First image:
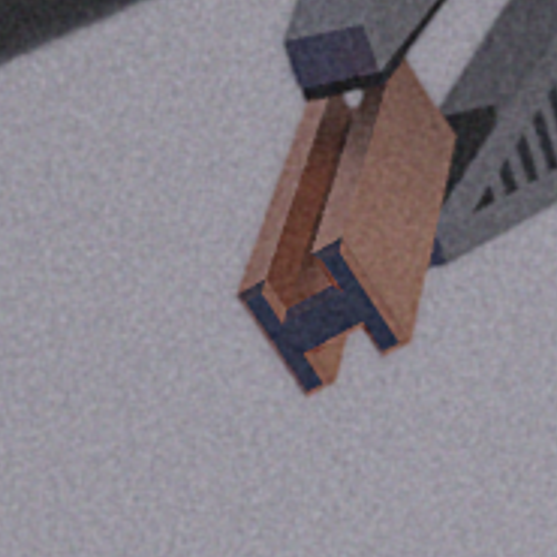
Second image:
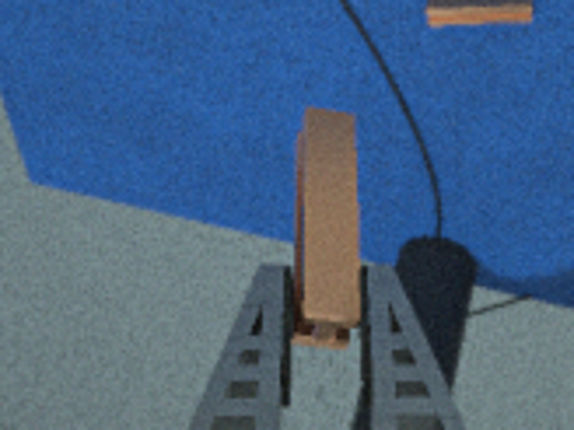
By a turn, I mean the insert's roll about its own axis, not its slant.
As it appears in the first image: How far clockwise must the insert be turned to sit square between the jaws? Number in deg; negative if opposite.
13.4

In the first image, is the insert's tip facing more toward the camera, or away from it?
Toward

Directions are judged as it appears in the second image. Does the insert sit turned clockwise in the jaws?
Yes

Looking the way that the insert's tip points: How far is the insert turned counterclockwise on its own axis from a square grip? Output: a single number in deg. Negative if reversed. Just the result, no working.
-13.4
